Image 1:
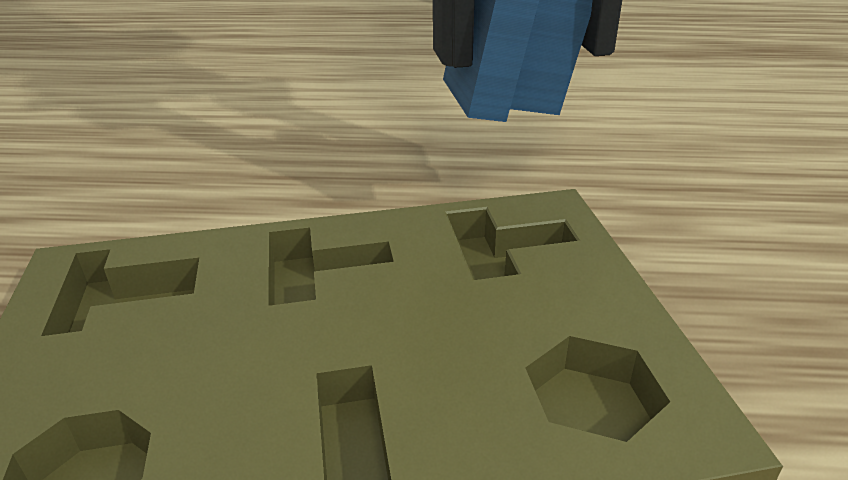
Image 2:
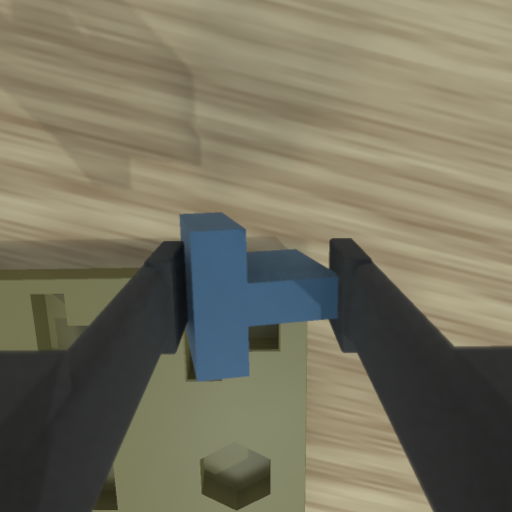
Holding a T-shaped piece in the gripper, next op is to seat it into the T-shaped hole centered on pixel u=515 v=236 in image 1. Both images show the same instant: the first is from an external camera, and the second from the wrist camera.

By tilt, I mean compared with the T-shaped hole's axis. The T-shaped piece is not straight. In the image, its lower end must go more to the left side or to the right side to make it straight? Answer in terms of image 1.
right
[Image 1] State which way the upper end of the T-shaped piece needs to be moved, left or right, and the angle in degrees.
Left, 11.0 degrees
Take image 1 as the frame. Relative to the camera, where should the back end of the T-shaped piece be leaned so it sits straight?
Toward the camera
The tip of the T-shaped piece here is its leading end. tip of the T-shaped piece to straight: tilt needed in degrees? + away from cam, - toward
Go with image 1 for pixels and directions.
+6.0°
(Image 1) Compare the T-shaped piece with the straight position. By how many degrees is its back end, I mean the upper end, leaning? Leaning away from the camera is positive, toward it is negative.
+6.0°
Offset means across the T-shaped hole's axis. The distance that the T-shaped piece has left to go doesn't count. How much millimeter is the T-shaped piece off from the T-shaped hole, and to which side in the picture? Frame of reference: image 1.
6.6 mm to the left
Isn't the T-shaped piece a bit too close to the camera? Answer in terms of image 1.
No
